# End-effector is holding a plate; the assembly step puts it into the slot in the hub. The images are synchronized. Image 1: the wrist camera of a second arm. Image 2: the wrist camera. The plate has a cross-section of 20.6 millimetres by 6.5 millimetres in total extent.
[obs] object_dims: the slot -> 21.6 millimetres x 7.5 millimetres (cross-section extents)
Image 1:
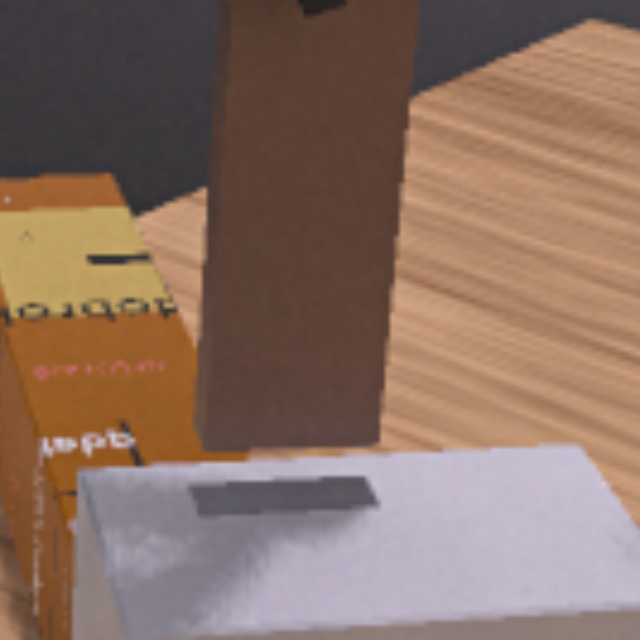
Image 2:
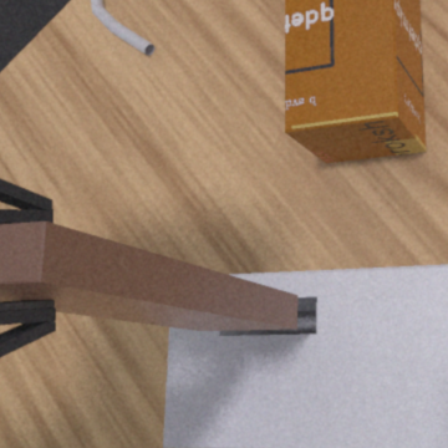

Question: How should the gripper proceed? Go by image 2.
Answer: It's lined up and straight, so slide it straight in.
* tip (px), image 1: (285, 436)
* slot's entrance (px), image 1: (283, 495)
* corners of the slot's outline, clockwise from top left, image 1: (187, 484), (364, 475), (381, 507), (199, 517)
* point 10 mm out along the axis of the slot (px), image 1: (288, 419)
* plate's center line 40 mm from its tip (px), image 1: (310, 114)
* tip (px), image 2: (248, 313)
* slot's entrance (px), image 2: (267, 316)
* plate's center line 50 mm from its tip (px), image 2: (79, 279)
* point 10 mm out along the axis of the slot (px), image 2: (244, 312)
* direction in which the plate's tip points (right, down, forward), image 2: [0.28, 0.19, 0.94]
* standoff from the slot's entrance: 8 mm
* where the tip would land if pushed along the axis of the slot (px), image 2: (266, 316)
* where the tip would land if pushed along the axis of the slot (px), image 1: (281, 495)
